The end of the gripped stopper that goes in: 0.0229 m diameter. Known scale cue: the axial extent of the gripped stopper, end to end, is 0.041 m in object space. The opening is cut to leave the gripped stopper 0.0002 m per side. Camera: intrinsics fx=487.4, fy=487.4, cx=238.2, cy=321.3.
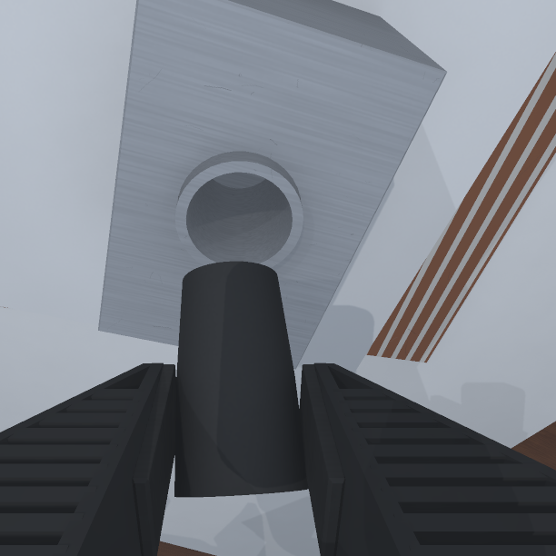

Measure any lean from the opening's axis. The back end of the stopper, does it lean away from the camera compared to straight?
Yes
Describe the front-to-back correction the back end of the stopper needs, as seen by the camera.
Leaning toward the camera
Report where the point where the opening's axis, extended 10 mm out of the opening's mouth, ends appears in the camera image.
(239, 247)
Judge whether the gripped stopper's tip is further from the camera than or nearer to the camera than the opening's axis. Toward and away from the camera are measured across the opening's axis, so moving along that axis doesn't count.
further
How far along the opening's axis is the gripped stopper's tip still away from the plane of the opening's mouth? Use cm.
1.32 cm
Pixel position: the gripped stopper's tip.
(230, 281)
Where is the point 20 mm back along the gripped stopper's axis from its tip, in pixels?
(235, 376)
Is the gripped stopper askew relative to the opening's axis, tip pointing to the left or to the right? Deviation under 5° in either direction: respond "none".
none
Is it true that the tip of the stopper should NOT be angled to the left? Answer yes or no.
yes
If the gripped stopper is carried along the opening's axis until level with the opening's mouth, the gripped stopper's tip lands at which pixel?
(231, 246)
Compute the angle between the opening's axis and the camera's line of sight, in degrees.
29
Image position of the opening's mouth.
(239, 223)
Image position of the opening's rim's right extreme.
(292, 223)
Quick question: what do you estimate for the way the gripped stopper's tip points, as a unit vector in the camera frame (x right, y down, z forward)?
[-0.06, -0.95, 0.29]
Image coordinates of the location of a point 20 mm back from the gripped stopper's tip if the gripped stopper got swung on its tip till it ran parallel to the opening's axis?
(228, 348)
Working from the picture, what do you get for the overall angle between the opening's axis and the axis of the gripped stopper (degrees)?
32
